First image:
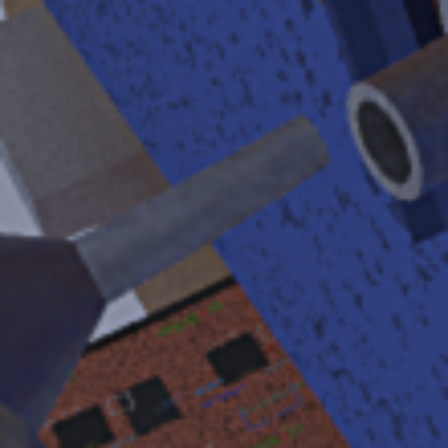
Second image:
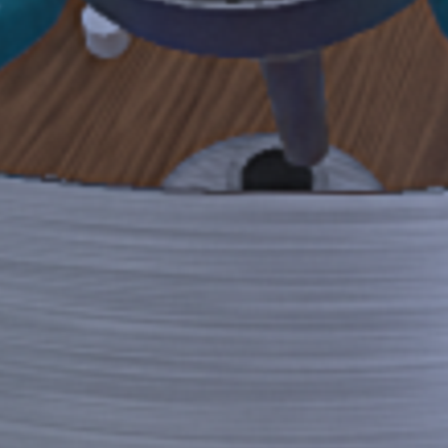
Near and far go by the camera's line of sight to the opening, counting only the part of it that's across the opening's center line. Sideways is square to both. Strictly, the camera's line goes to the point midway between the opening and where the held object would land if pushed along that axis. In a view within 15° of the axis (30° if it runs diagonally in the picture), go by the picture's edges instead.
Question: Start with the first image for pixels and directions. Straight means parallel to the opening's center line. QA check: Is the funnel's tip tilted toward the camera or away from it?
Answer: The tip is tilted 7° toward the camera.
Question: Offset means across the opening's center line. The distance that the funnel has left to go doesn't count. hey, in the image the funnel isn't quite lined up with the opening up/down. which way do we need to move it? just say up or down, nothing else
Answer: down
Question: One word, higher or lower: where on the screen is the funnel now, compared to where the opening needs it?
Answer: higher
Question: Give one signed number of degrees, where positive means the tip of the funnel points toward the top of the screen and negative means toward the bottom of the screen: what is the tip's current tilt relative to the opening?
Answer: 5
